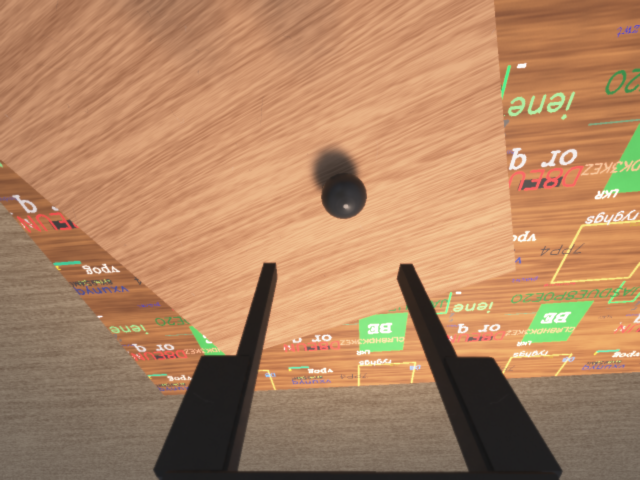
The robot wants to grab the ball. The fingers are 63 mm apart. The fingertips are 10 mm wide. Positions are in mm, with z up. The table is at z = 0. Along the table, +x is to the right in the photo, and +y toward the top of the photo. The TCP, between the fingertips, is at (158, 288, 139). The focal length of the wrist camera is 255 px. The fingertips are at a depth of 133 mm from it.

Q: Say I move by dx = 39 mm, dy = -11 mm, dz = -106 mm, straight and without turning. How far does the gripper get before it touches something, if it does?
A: About 106 mm

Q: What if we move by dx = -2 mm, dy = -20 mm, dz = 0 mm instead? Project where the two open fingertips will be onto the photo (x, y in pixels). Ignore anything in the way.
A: (276, 297) and (388, 298)

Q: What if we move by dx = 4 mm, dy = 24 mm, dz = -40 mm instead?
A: (288, 196) and (393, 196)
